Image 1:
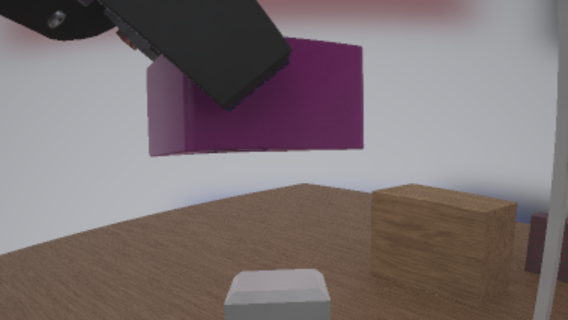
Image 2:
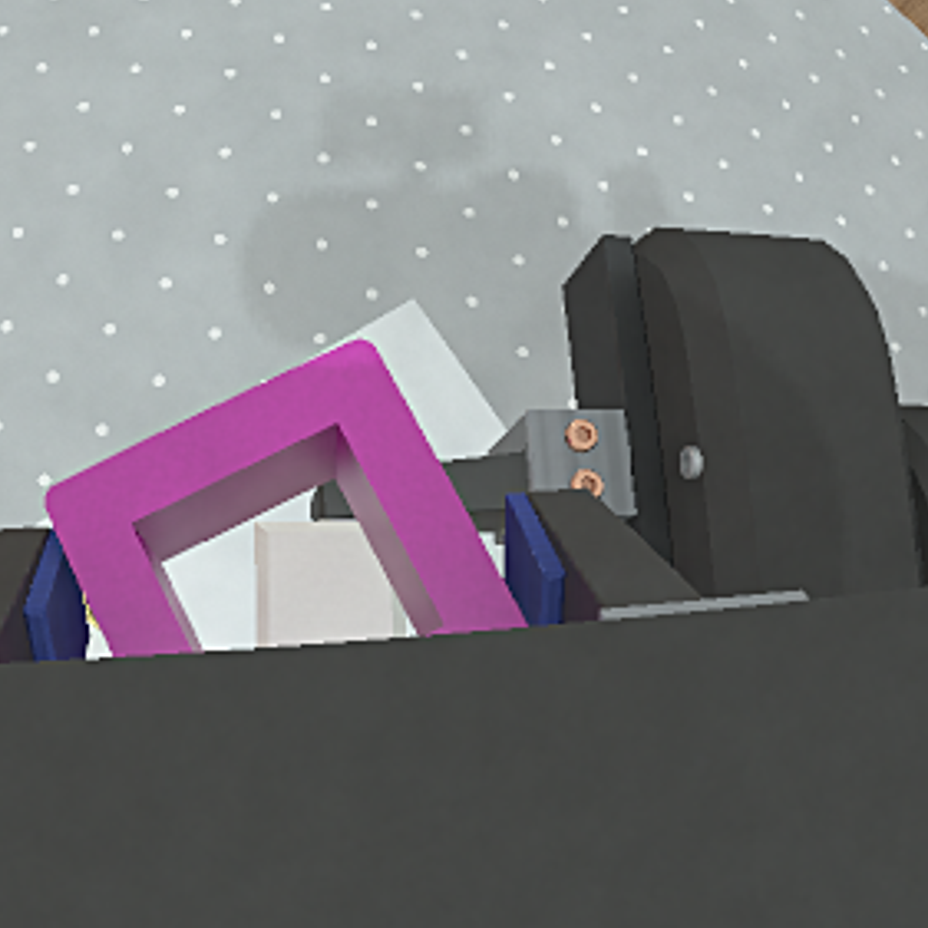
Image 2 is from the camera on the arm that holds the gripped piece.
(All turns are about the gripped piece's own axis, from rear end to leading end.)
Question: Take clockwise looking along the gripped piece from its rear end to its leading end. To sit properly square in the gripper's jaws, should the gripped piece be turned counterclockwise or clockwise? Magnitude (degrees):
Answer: 23 degrees clockwise
